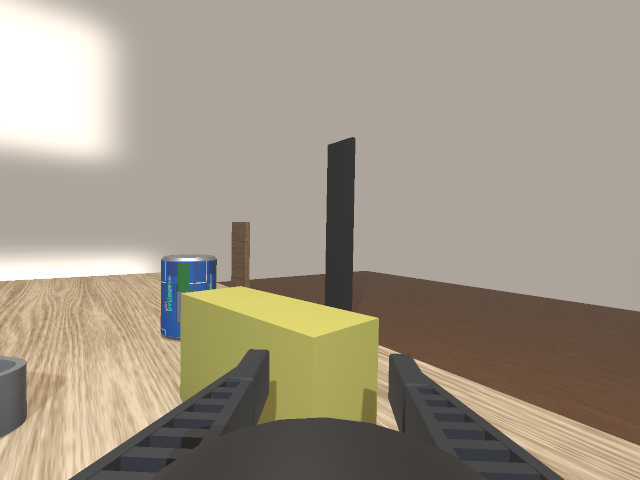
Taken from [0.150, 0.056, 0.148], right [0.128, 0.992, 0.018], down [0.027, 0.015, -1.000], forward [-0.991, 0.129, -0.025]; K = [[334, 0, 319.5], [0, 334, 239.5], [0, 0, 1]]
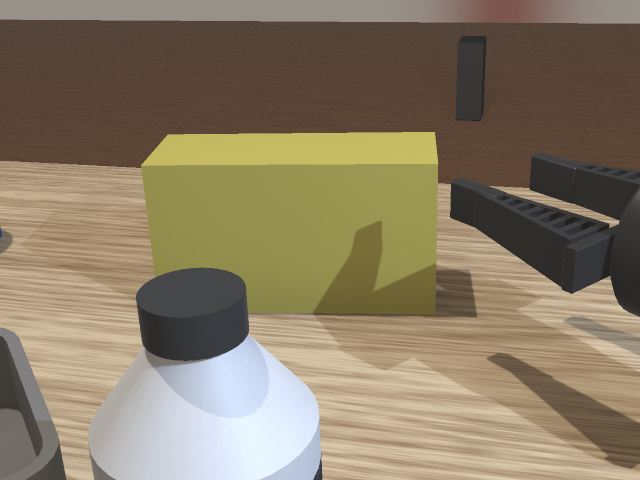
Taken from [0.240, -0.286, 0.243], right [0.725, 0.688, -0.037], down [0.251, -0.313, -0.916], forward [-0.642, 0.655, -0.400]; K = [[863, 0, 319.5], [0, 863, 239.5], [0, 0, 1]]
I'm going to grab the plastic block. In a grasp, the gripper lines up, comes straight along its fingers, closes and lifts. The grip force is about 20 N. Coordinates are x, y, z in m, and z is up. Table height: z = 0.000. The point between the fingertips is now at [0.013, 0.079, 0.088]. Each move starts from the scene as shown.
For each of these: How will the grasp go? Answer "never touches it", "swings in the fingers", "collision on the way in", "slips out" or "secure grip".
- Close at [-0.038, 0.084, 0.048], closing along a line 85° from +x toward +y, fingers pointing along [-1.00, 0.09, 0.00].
slips out
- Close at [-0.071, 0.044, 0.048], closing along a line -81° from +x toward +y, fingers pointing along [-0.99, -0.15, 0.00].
collision on the way in
